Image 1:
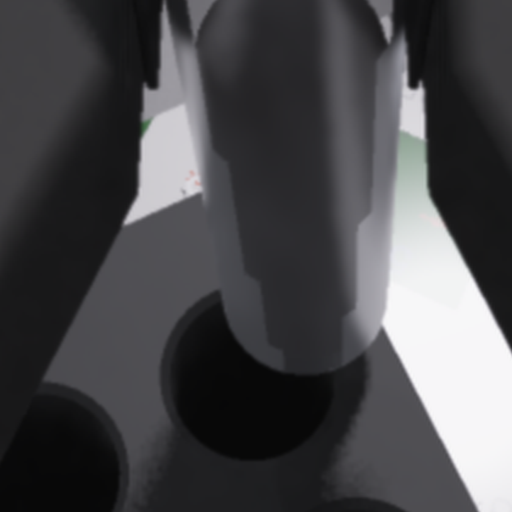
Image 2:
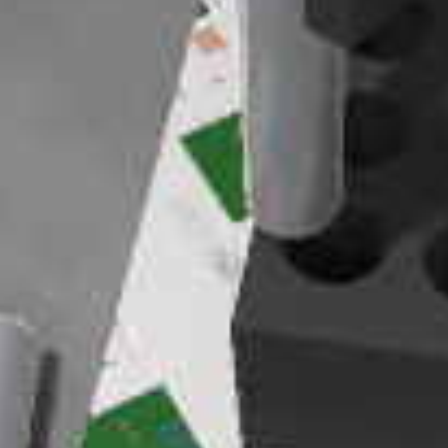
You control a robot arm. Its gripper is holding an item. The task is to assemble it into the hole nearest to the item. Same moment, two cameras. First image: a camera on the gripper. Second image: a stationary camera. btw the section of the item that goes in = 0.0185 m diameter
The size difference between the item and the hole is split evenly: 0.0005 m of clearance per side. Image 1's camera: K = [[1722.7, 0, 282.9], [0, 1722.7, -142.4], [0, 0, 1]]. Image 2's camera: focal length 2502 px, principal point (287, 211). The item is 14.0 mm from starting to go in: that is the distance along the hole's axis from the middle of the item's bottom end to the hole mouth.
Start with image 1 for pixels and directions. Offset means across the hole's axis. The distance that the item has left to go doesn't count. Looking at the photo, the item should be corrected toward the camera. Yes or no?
Yes
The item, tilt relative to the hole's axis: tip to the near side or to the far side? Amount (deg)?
0°
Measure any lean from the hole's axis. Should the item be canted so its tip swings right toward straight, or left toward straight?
Left
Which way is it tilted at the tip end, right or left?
right
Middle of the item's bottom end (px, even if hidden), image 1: (305, 293)
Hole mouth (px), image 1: (252, 373)
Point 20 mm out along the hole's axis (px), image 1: (249, 321)
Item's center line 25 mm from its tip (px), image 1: (300, 214)
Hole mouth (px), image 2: (336, 238)
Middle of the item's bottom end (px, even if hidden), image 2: (293, 199)
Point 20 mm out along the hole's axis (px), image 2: (334, 179)
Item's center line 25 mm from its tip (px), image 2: (293, 123)
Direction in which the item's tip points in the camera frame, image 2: [0.01, 0.55, 0.83]
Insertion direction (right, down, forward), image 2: [0.03, 0.56, 0.82]
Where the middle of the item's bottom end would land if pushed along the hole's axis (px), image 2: (296, 240)
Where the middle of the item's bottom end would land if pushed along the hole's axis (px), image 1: (304, 331)
